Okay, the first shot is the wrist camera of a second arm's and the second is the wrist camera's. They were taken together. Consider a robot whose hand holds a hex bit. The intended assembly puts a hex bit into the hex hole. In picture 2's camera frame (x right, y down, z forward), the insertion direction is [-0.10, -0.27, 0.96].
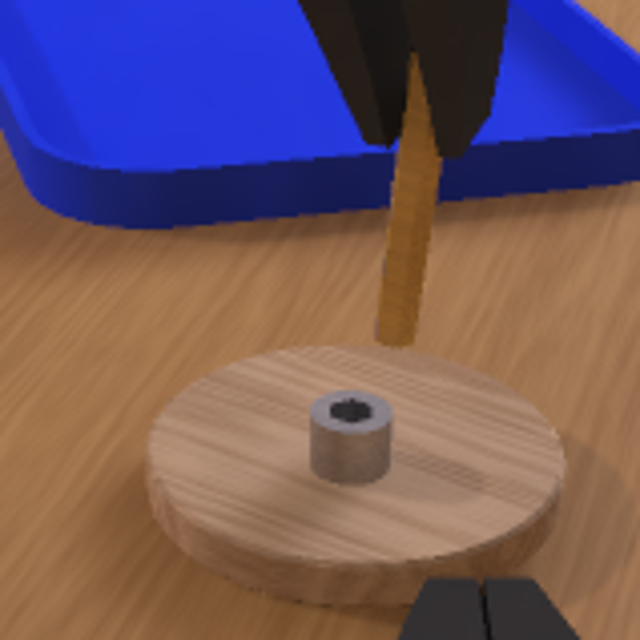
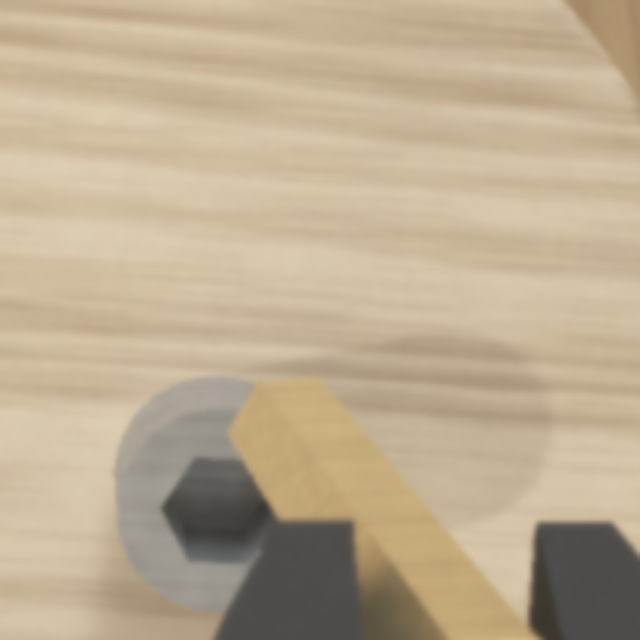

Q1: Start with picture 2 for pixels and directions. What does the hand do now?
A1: Swing the hex bit's back end 5° left, pivoting on its tip. Turn it 4° clockwise, as seen from its back end. Move the hex bit 2.8 mm left and 6.4 mm down in the image. Then slide it straight in.
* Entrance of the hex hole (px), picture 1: (351, 411)
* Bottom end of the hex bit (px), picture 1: (393, 338)
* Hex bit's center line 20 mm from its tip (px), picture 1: (412, 204)
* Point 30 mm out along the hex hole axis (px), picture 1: (359, 205)
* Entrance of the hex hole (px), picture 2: (222, 511)
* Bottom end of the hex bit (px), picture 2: (287, 429)
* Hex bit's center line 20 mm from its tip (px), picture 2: (365, 537)
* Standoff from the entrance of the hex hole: 9.0 mm
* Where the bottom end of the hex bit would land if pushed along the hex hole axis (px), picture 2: (274, 392)
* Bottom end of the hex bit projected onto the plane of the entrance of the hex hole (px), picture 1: (390, 396)

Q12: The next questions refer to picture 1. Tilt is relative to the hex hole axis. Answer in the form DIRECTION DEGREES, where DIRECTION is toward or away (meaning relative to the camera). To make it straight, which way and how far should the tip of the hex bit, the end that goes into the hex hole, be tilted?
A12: toward 3

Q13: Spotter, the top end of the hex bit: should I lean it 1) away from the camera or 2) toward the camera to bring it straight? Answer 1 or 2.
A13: 1
